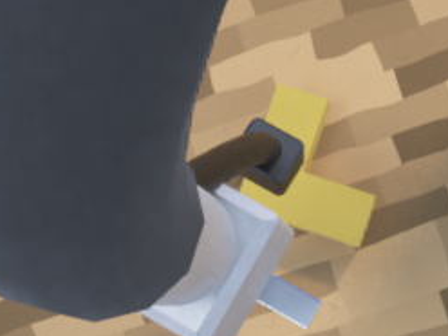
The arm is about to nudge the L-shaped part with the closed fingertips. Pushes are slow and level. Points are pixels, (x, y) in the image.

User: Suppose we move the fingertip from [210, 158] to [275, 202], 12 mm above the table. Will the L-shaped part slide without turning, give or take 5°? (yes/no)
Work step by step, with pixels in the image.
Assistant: In the image, it goes mostly right.
The center of mass is at [301, 175].
The push's line passes below the center of mass.
Pushing right, below the center of mass, turns it counterclockwise.
Answer: no
